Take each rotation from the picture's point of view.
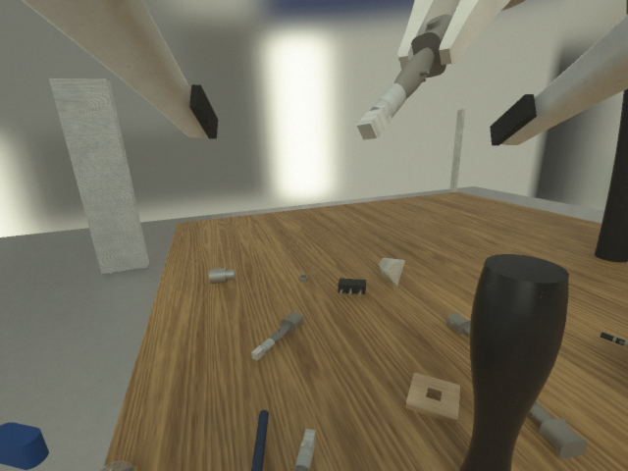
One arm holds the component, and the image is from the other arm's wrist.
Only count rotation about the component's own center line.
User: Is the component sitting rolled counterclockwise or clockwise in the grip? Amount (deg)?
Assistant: counterclockwise, 8 degrees
